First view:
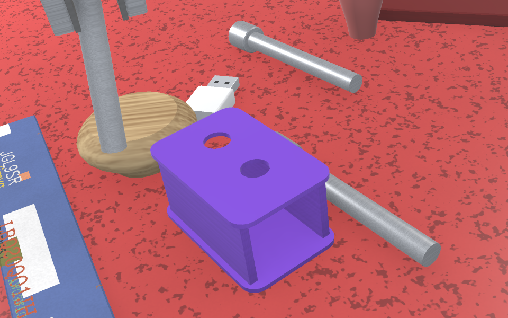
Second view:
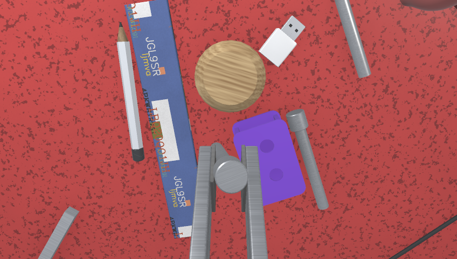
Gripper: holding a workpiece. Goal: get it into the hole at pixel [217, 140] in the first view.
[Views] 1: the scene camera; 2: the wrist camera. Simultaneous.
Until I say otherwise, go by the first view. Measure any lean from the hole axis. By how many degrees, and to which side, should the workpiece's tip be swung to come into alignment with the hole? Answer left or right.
5 degrees, right
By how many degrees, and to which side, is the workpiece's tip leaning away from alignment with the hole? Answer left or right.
5 degrees, left
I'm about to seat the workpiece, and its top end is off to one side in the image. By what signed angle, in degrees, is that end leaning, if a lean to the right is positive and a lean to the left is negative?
5°
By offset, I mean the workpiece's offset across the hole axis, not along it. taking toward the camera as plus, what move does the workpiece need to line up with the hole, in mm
-1.0 mm
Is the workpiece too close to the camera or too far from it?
Too close
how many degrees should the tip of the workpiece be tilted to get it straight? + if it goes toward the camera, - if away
-11°
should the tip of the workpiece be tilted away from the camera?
yes
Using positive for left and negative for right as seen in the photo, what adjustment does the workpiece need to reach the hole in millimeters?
-33.5 mm
